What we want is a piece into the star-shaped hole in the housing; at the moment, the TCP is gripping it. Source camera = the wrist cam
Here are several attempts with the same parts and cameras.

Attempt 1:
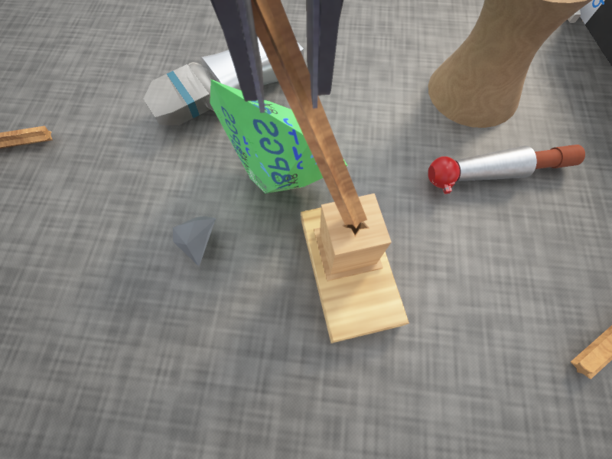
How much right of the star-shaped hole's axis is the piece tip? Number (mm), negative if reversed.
0.0
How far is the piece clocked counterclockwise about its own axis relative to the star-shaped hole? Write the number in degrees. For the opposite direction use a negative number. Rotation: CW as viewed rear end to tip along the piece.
3.5
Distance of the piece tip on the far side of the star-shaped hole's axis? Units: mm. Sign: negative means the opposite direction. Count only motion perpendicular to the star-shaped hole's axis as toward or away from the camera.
0.0
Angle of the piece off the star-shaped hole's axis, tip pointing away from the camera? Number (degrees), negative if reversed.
-16.4
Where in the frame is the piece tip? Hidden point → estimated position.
(356, 220)

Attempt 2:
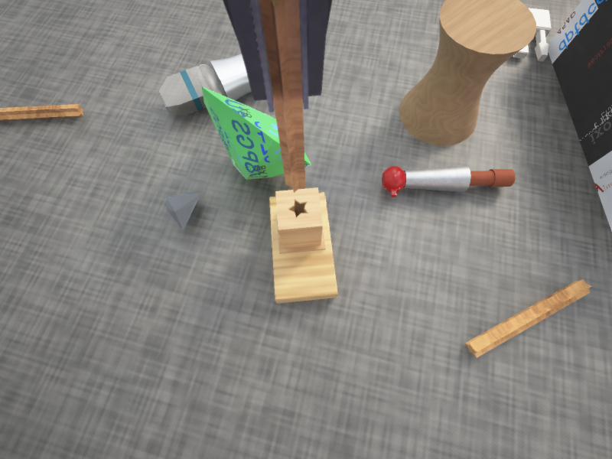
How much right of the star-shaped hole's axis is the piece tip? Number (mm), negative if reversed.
0.0
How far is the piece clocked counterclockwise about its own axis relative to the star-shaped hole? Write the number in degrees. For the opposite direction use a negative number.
0.0
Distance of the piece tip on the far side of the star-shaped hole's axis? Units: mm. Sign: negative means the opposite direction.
0.0
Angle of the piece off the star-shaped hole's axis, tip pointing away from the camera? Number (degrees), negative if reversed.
0.0
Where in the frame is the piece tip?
(296, 184)
